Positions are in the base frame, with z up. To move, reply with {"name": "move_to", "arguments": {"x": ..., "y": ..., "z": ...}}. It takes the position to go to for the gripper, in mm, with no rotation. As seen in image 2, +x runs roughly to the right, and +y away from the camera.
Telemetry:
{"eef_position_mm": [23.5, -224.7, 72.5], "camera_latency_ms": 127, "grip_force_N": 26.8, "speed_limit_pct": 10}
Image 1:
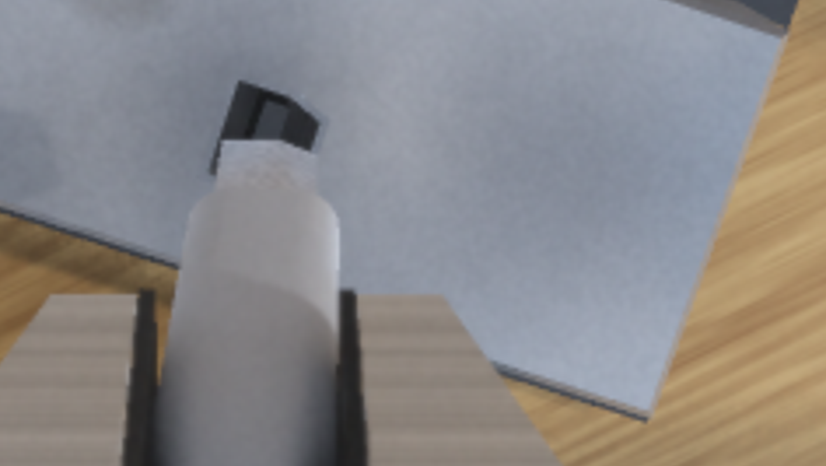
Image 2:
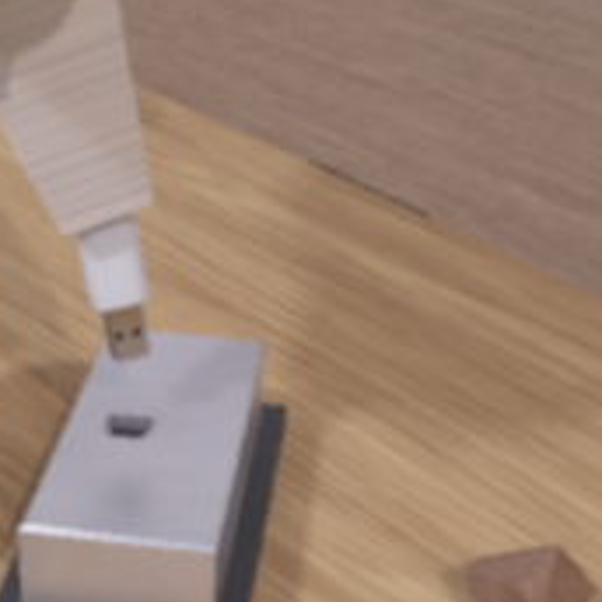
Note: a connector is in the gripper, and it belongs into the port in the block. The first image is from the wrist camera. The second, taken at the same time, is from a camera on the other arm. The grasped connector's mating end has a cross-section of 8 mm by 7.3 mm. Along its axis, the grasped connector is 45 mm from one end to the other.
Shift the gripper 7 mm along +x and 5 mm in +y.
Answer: {"name": "move_to", "arguments": {"x": 30.5, "y": -219.7, "z": 72.5}}
